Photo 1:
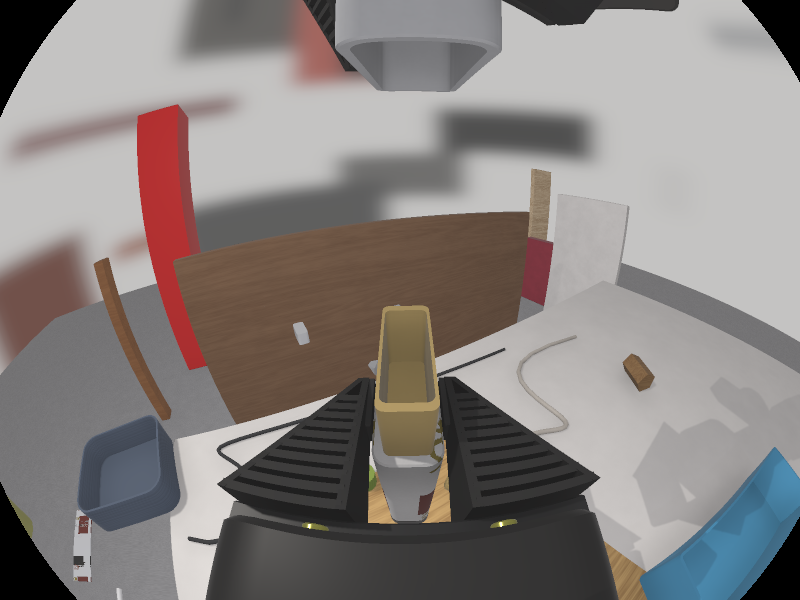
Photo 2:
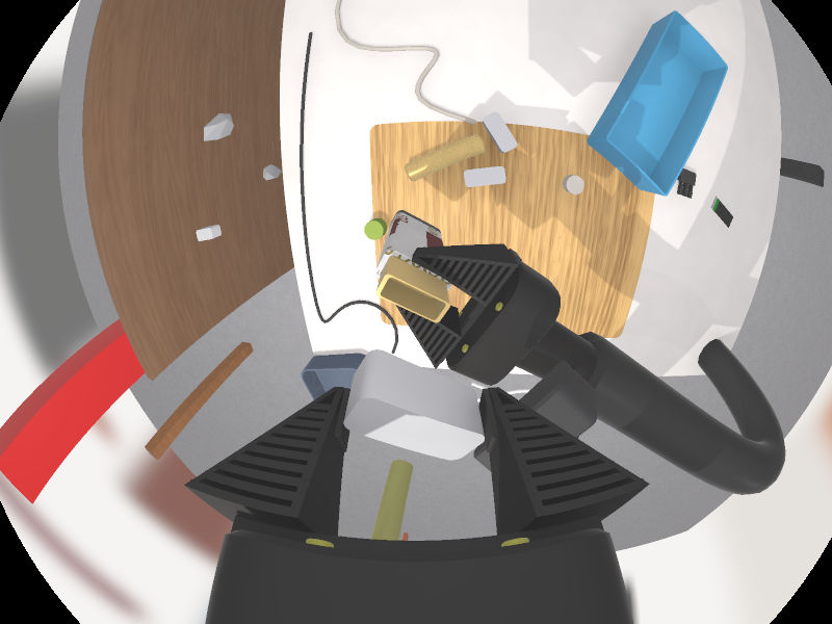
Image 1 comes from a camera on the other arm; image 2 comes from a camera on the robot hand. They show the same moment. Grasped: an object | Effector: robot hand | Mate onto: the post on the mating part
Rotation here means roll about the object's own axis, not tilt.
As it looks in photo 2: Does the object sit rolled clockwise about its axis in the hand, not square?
Yes
